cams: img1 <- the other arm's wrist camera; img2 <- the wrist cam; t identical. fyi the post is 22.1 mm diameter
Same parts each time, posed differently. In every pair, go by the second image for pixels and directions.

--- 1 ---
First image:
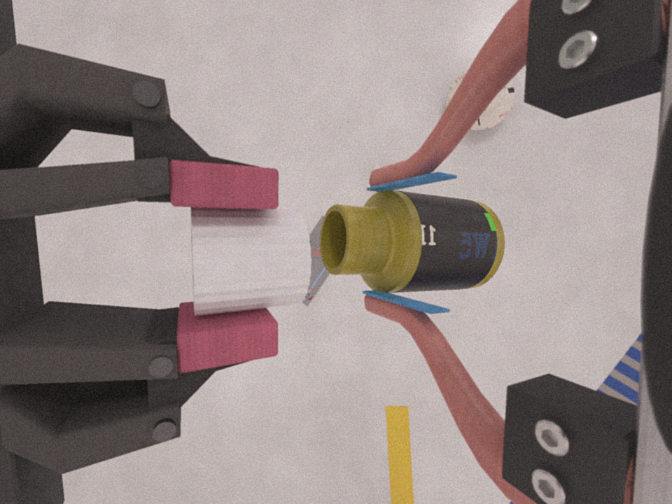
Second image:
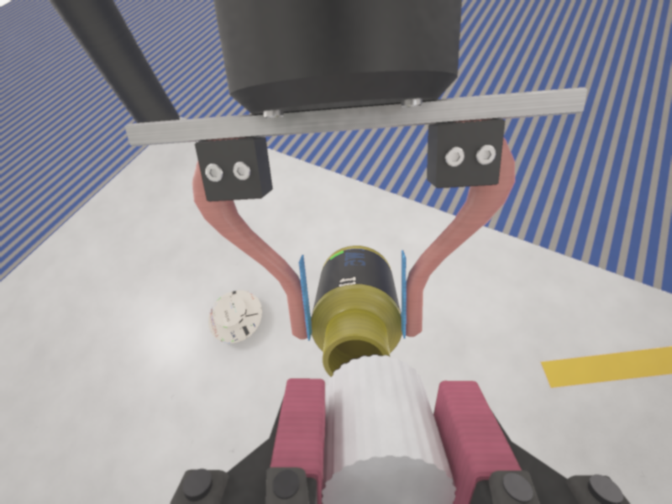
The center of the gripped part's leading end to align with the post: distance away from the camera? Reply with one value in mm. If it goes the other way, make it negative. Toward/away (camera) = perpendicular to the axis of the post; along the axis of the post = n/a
-0.4
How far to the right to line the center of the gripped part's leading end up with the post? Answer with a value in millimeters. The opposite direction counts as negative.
-5.3

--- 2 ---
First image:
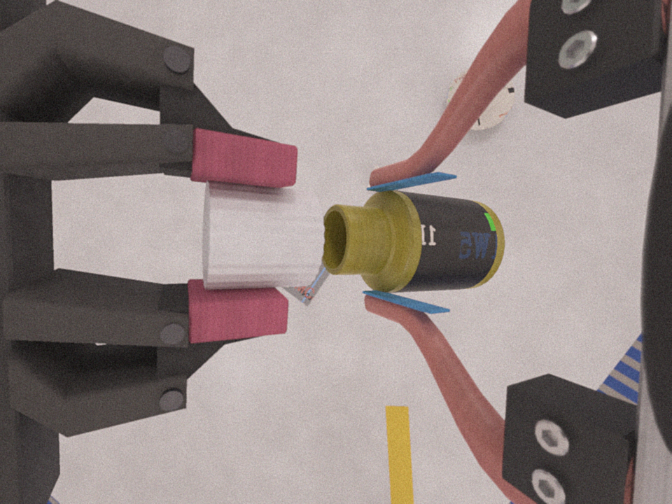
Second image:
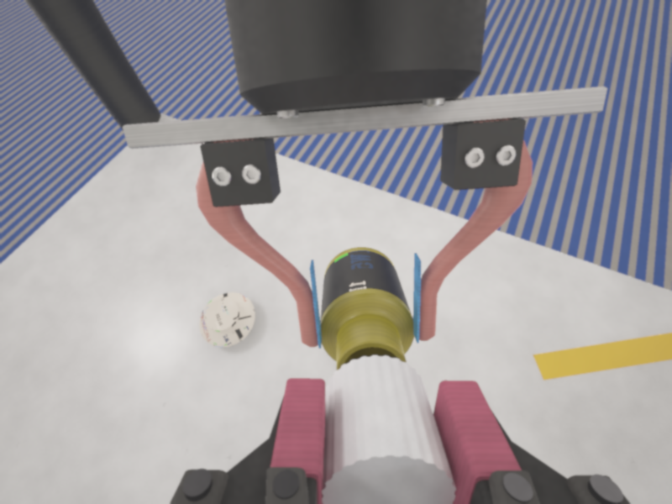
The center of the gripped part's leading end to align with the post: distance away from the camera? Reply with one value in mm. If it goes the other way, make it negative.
0.0
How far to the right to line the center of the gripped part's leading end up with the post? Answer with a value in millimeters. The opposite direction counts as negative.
0.0

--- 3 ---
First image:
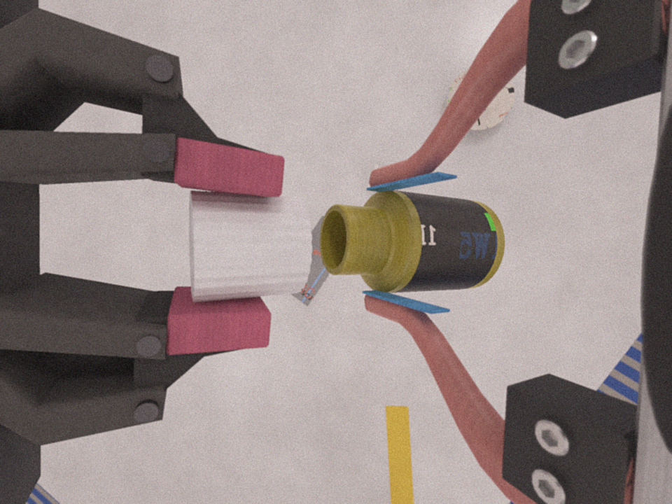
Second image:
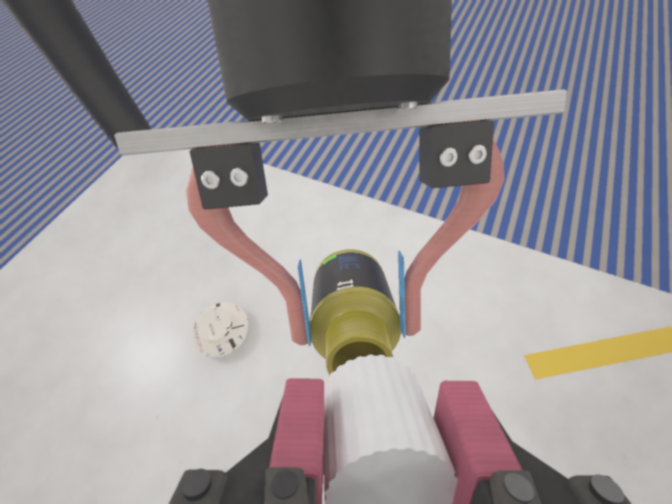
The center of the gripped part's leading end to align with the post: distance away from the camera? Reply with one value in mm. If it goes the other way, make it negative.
-0.4
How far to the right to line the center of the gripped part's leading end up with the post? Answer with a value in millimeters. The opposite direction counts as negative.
-2.0

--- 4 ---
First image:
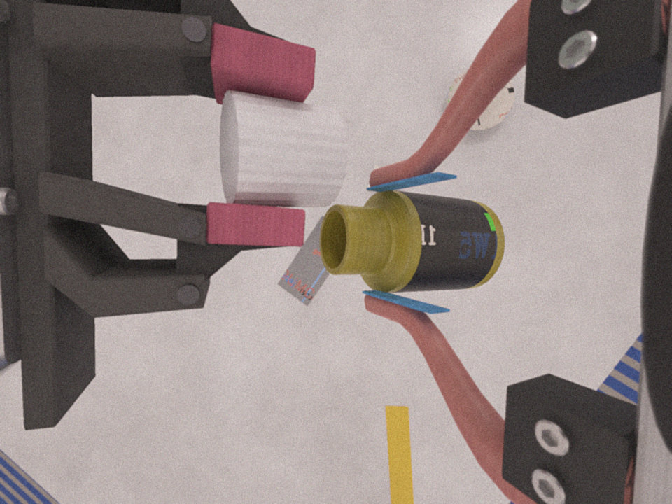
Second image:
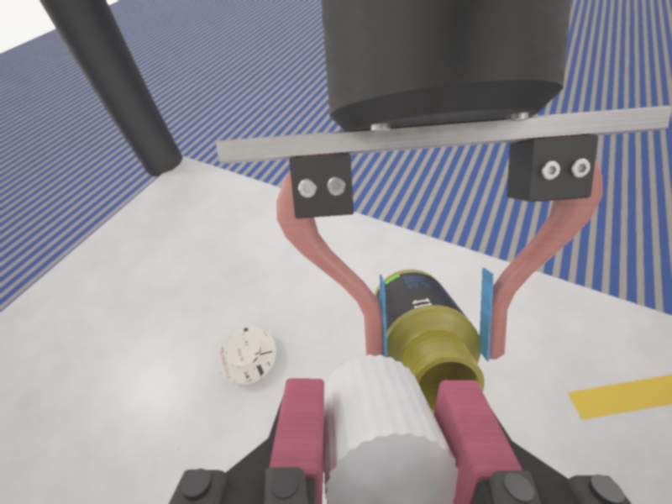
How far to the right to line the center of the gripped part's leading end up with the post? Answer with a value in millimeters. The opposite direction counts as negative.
22.7

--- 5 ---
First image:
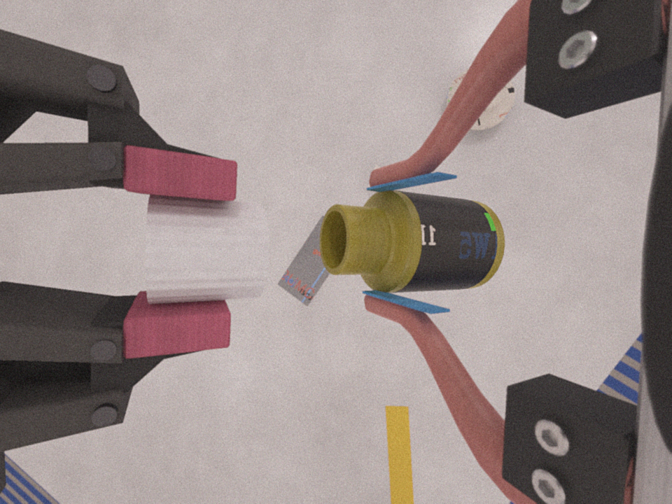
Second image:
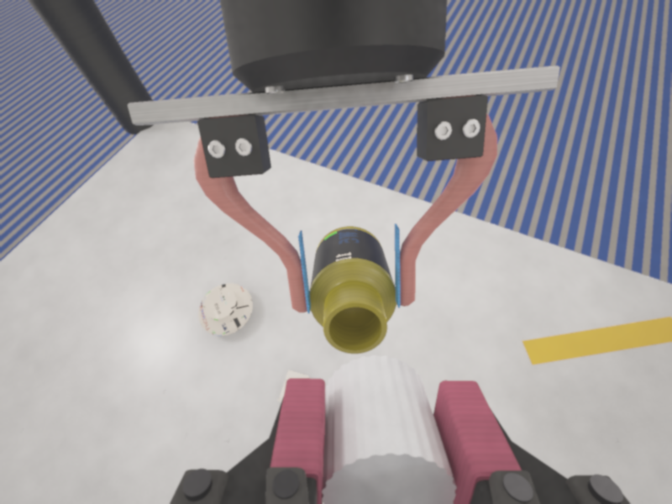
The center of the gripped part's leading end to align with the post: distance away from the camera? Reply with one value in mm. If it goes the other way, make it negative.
-6.4
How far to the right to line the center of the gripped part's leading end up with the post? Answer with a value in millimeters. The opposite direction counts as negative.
-3.7

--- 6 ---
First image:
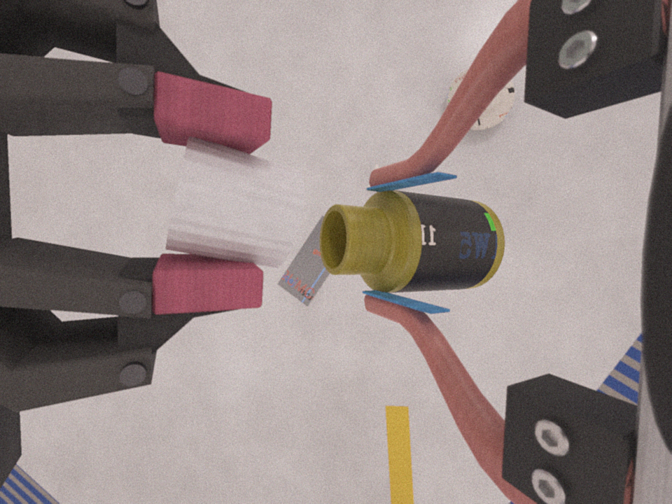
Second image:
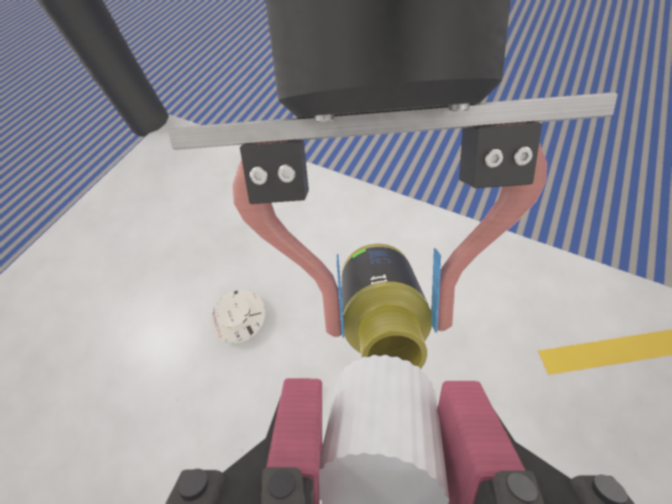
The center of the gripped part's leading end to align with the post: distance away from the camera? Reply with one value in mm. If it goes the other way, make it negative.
2.3
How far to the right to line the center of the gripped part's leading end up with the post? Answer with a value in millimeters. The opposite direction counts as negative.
5.1
